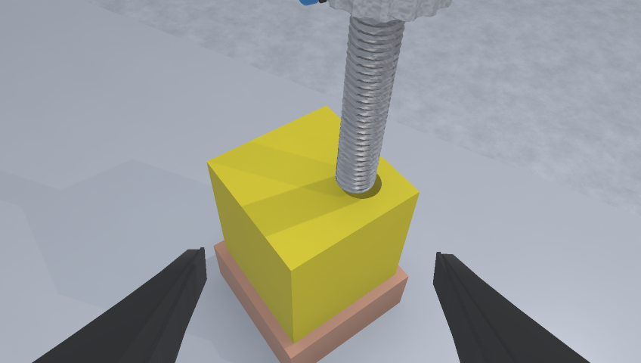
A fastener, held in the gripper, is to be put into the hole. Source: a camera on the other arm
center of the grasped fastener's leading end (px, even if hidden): (355, 178)
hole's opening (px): (360, 182)
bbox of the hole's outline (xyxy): [339, 166, 381, 198]
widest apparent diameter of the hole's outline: 42 px
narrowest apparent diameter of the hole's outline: 32 px
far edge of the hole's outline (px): (362, 166)
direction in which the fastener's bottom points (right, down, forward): [-0.04, 0.63, 0.77]
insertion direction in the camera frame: [-0.03, 0.64, 0.77]
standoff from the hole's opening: 5.5 mm
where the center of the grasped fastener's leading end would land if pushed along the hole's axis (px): (354, 185)
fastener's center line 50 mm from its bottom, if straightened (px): (365, 100)
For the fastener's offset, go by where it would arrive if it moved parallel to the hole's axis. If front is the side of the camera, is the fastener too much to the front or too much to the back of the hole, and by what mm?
Too much to the front, 3.0 mm.
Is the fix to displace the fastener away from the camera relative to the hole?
Yes
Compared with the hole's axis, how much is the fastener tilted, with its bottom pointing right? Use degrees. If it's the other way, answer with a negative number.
0
